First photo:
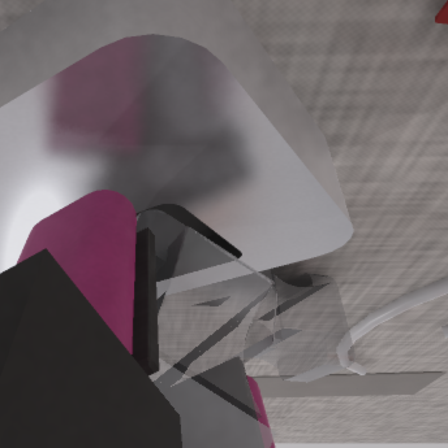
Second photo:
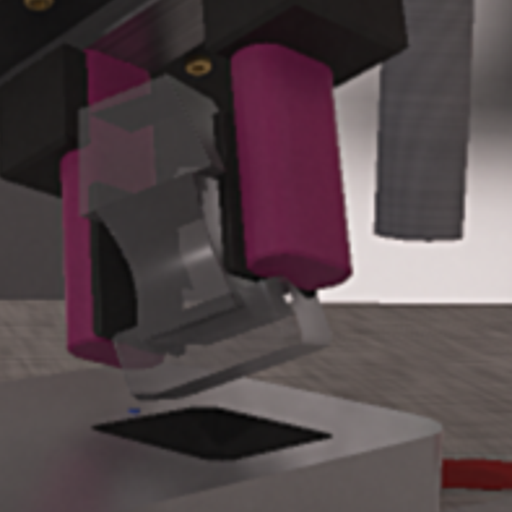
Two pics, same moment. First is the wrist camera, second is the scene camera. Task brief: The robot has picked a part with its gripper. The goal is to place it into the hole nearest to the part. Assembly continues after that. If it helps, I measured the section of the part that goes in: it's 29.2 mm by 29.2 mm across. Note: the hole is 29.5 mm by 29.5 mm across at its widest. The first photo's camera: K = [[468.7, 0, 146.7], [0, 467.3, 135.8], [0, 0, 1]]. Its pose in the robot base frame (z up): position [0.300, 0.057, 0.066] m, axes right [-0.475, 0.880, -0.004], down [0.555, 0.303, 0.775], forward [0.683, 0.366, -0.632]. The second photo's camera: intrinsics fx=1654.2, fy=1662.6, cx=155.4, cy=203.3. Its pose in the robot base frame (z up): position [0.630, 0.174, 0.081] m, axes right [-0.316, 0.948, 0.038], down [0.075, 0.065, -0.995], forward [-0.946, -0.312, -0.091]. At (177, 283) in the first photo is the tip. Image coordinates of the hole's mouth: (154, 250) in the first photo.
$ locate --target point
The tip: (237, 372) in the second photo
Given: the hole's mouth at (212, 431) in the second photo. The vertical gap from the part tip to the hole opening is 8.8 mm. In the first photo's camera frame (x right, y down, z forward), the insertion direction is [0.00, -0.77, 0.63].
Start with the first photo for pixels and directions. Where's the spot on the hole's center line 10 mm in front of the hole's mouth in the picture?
(154, 296)
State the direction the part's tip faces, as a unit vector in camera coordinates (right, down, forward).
[0.29, -0.49, 0.82]
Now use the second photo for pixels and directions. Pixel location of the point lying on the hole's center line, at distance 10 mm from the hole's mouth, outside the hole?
(214, 369)
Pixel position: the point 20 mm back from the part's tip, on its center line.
(198, 255)
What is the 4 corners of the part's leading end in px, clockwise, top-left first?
(133, 401), (298, 343), (333, 345), (183, 398)
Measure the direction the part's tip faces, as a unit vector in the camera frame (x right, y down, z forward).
[0.31, 0.93, -0.19]
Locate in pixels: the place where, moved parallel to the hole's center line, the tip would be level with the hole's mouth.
(234, 426)
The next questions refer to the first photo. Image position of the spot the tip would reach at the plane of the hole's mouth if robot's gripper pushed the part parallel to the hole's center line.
(175, 242)
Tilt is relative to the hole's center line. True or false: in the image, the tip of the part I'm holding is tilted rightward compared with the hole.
True
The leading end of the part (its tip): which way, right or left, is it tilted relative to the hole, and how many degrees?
Right, 16°
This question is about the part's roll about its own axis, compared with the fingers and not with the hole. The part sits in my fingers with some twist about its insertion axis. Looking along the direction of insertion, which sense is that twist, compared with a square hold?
Counterclockwise
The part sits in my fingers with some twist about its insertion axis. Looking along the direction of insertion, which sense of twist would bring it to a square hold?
Clockwise
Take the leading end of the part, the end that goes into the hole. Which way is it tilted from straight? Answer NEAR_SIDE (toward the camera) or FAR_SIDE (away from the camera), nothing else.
FAR_SIDE
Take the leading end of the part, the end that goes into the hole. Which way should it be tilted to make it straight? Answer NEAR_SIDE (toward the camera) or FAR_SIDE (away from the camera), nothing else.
NEAR_SIDE
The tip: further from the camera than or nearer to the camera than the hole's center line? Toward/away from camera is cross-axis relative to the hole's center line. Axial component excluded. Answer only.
nearer
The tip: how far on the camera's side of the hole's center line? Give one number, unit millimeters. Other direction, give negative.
3.3
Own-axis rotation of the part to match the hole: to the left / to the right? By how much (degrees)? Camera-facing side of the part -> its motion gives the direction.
right, 28 degrees
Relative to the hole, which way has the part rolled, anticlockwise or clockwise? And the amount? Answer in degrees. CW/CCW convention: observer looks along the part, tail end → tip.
anticlockwise, 28 degrees
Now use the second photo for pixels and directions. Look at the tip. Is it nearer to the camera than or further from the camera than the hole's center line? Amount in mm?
further, 4.4 mm
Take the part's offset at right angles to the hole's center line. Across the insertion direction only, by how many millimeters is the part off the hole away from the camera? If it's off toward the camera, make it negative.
+4.4 mm
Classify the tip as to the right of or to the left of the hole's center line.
right
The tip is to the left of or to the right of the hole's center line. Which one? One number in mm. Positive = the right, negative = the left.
3.6
